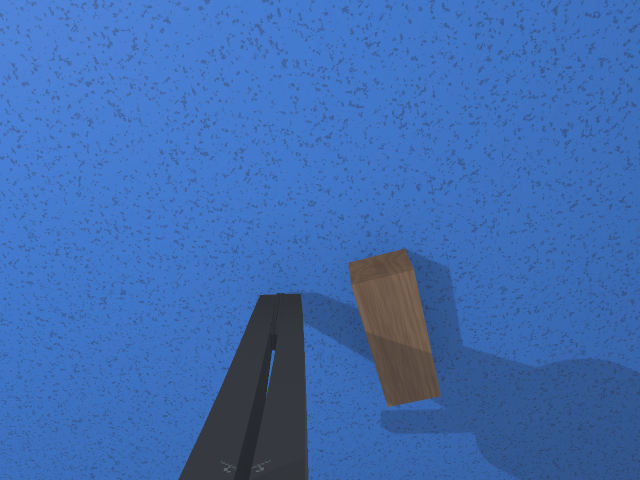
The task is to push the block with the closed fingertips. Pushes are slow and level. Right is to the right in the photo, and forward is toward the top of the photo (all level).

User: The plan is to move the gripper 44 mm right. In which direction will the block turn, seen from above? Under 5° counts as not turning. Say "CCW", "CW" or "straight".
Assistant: CW
